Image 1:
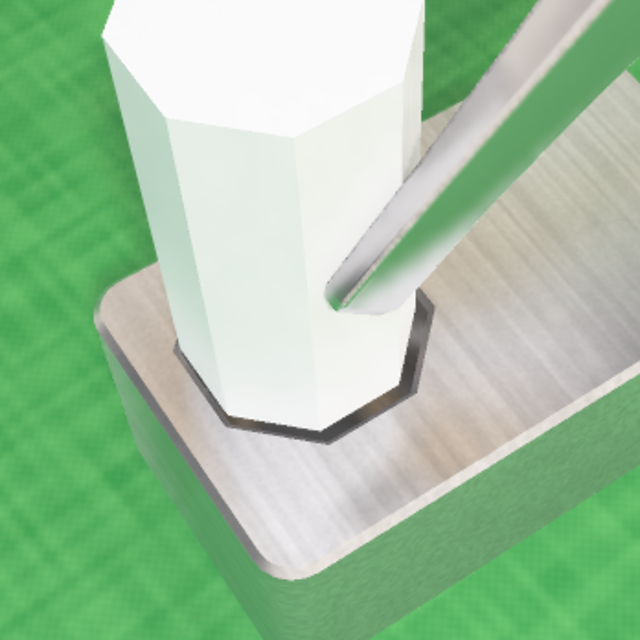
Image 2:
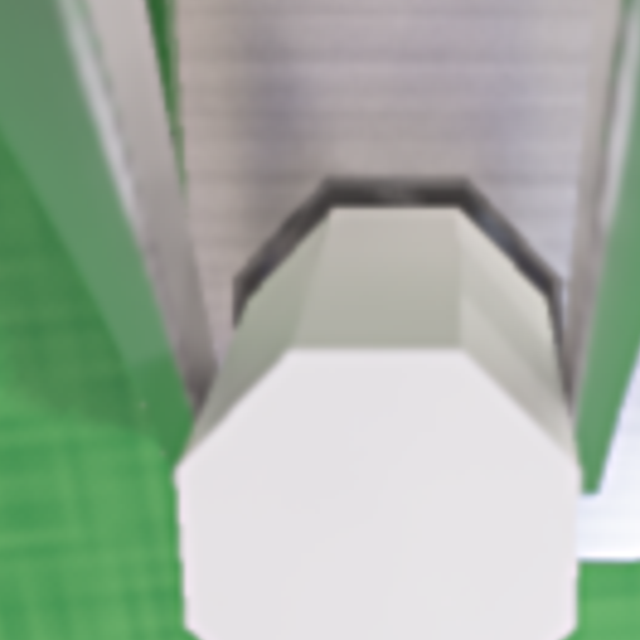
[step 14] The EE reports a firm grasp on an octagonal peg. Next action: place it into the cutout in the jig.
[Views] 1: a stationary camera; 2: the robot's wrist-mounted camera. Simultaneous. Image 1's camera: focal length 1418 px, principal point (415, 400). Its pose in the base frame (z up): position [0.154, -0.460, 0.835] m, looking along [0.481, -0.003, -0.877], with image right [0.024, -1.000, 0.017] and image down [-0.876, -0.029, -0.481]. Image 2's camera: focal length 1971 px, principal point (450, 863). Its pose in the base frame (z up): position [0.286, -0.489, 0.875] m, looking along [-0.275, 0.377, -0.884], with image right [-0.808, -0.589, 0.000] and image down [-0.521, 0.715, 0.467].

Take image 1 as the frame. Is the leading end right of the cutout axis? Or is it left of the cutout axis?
left
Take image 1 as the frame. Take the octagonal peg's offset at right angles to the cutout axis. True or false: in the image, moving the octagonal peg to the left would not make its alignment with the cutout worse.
False
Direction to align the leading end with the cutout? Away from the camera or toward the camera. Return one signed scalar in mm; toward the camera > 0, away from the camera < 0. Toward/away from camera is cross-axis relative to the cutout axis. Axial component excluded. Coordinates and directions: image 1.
-0.5
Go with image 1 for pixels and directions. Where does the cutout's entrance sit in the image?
(305, 328)
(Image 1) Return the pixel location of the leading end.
(298, 327)
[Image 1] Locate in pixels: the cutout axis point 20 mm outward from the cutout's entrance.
(297, 248)
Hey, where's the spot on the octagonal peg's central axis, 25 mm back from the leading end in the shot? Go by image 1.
(288, 224)
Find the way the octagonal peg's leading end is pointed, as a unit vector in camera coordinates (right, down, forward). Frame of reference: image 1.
[-0.02, 0.48, 0.88]
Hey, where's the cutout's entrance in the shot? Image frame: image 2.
(398, 348)
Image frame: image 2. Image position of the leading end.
(398, 360)
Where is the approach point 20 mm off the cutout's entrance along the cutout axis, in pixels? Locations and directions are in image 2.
(393, 395)
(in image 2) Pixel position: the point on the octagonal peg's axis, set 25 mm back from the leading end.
(391, 423)
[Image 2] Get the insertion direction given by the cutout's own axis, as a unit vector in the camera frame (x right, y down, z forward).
[0.00, -0.47, 0.88]
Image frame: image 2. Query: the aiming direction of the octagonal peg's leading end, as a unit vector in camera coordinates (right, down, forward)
[0.00, -0.47, 0.88]
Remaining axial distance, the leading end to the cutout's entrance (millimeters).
1.3 mm
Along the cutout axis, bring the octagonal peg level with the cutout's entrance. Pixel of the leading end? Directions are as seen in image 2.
(398, 357)
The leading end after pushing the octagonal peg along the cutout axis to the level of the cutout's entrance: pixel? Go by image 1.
(299, 332)
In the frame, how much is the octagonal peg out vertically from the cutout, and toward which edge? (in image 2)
1.0 mm, toward the bottom edge
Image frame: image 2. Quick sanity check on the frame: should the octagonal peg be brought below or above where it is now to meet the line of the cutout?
Above
